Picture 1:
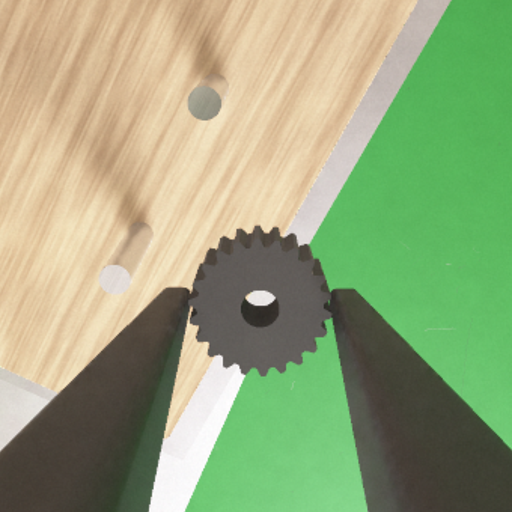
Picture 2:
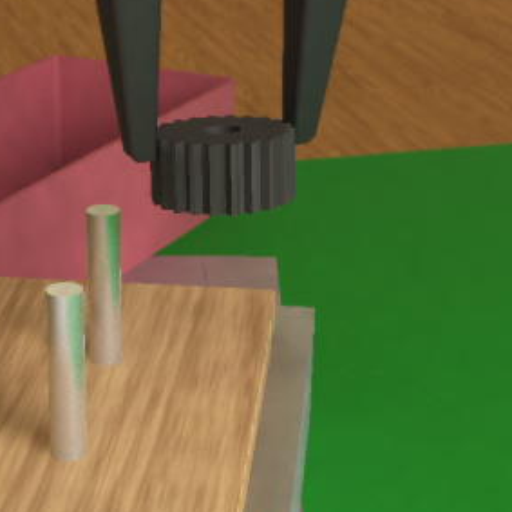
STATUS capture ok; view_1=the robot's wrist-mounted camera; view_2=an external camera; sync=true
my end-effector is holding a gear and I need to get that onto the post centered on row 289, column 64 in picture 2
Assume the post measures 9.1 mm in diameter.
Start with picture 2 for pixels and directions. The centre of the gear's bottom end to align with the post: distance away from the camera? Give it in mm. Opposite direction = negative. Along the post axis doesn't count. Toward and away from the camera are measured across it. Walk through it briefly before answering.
Picture 2: leading end at (222, 198), post at (64, 289)
Picture 1: leading end at (260, 289), post at (114, 279)
Let g be the gap along the axis, d the offset away from picture 2's camera, and s the offset to the right in picture 2
s ≈ 38.1 mm
In picture 2 it looks 21.2 mm out along the axis: 0.93 g + 0.38 d - 0.02 s = 21.2
In picture 1 it looks -15.7 mm out along the axis: 0.41 g - 0.9 d - 0.17 s = -15.7
Solving: g = 16.4 mm, d = 17.7 mm
Answer: -17.7
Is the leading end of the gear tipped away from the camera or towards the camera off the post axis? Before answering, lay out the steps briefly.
If it were straight, the gear would be seen about 71° from end-on
It's seen about 76° from end-on
Its rear end leans 76 - 71 = 5° away from the camera, so its leading end points towards the camera
Answer: towards
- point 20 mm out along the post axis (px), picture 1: (99, 307)
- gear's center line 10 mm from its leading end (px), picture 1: (260, 300)
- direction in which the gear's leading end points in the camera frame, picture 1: [-0.01, -0.20, 0.98]
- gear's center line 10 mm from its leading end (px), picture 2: (222, 157)
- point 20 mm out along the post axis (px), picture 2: (62, 209)
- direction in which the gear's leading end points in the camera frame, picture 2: [0.04, 0.93, 0.36]
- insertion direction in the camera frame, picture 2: [0.01, 0.90, 0.44]
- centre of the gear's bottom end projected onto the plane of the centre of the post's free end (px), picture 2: (221, 261)
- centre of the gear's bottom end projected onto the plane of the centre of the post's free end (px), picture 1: (260, 267)
